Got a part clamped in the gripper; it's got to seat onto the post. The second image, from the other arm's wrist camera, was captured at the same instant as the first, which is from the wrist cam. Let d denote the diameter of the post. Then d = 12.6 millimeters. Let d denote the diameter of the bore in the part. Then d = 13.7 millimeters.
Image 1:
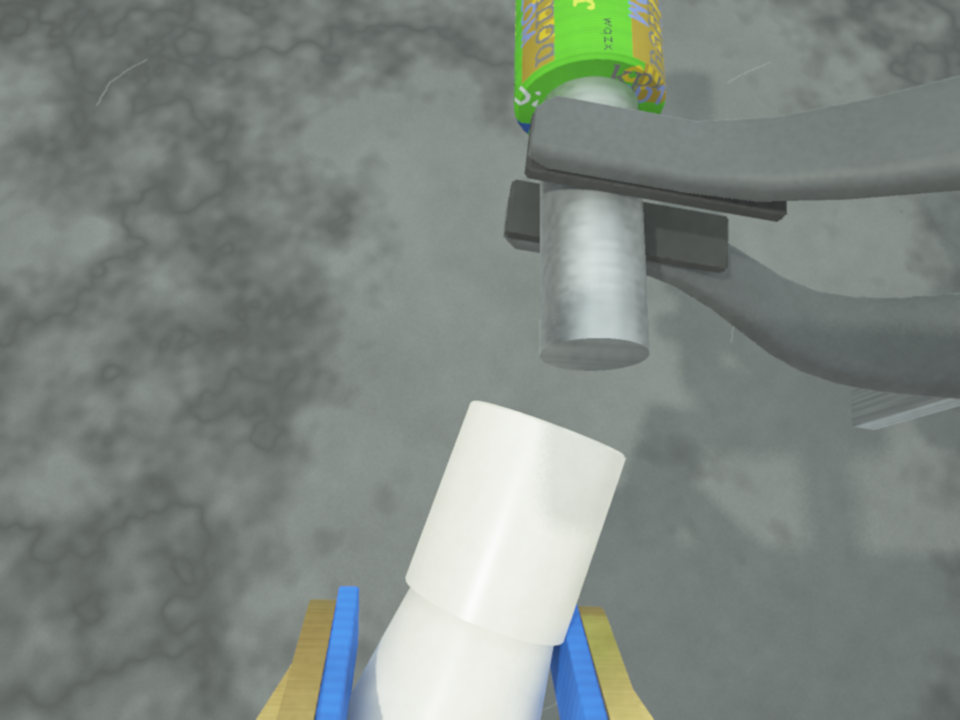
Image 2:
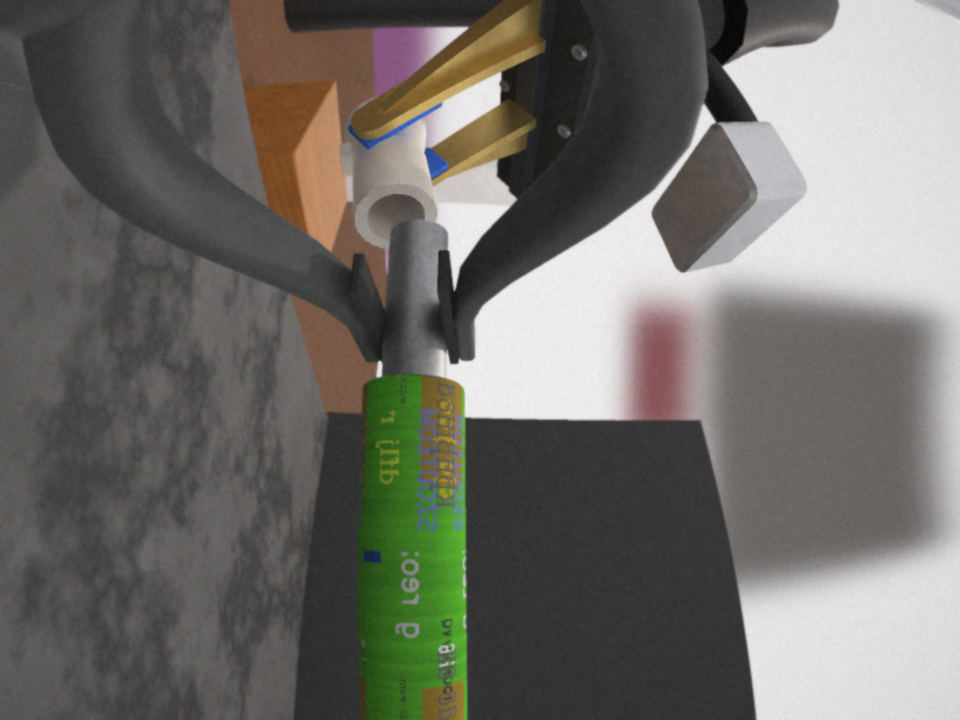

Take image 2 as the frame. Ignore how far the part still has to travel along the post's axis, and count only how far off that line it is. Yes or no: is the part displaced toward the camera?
No

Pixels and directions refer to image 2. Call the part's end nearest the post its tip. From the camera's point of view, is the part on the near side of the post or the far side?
The far side.

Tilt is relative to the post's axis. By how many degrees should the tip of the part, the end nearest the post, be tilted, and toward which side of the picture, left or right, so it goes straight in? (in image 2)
8° to the left

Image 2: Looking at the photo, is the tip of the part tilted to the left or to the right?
To the right.

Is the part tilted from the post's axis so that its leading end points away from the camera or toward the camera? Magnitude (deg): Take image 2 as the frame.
toward, 19°

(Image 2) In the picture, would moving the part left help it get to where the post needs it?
No
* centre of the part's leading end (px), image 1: (547, 428)
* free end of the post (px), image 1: (593, 355)
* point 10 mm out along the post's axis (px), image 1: (595, 440)
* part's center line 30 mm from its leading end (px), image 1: (461, 670)
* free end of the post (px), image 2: (419, 235)
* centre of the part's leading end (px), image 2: (396, 217)
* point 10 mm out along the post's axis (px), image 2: (421, 198)
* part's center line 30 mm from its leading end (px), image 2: (387, 153)
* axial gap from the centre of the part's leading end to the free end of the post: 7.7 mm
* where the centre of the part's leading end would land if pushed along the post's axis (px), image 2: (393, 246)
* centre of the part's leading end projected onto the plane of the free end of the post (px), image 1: (547, 368)
